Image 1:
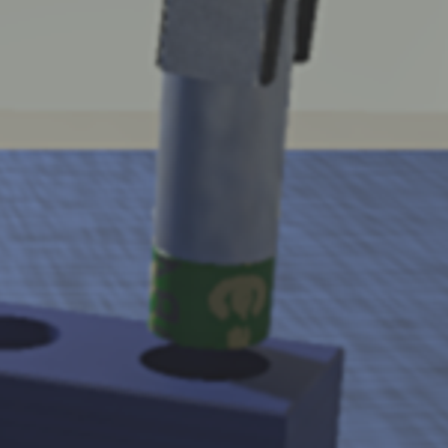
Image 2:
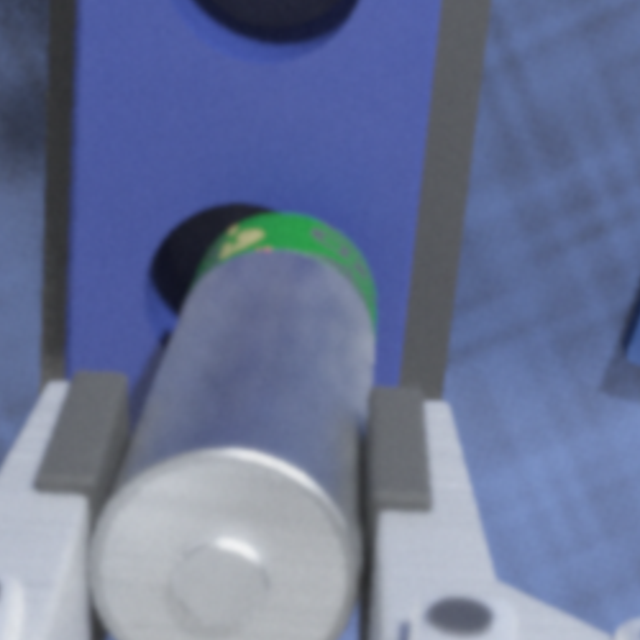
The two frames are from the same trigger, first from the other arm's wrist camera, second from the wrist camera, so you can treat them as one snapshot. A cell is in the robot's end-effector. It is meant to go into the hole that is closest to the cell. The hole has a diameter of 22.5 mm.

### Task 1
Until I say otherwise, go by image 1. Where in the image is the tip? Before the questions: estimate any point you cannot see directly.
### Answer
(209, 330)

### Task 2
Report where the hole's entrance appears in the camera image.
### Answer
(204, 361)

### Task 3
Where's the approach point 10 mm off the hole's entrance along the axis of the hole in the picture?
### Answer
(207, 304)

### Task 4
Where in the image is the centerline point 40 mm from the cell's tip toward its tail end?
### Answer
(225, 97)

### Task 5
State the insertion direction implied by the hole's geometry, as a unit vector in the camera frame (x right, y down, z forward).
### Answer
[-0.03, 0.94, 0.34]

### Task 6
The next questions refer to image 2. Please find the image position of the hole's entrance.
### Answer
(240, 297)

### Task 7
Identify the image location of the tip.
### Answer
(285, 301)

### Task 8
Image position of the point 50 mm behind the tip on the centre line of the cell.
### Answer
(246, 474)

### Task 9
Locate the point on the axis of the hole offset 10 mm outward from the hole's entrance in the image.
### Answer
(234, 322)

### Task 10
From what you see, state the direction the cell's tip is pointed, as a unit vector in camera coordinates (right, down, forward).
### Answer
[0.04, -0.40, 0.91]

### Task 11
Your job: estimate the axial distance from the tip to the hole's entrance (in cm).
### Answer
0.4 cm

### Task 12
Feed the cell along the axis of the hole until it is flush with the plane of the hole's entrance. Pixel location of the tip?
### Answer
(286, 292)

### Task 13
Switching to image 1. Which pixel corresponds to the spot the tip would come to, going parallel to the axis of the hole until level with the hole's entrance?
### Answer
(208, 352)

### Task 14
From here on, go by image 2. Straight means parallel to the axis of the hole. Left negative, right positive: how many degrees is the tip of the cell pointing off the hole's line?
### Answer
2°

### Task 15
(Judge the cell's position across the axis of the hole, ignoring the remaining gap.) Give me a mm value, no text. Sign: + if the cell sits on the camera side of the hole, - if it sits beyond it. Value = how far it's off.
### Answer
1

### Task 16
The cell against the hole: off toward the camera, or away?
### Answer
toward the camera

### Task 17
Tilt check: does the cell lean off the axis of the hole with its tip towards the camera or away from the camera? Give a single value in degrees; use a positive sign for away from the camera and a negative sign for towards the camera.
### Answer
-1

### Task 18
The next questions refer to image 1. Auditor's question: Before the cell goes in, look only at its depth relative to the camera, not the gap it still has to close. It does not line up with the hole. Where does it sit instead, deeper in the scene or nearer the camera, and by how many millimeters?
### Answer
Deeper in the scene, 5 mm

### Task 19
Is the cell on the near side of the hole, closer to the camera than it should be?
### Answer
No
